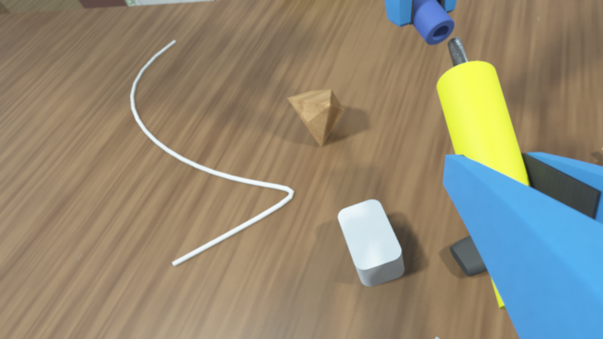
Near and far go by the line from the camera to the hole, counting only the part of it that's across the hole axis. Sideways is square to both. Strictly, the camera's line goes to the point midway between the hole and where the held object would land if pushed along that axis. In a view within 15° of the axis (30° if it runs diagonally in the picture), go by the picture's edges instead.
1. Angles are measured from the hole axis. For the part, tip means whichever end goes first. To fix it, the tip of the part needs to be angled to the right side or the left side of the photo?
It needs to be angled to the left side.

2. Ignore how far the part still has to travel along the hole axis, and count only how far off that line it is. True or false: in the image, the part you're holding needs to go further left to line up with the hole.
True

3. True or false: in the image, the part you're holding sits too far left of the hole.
False

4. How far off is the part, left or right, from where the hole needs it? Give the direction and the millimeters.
1.8 mm right

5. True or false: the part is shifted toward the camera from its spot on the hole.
False

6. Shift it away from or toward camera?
Toward

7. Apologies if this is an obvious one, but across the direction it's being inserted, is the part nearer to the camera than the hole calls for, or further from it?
further
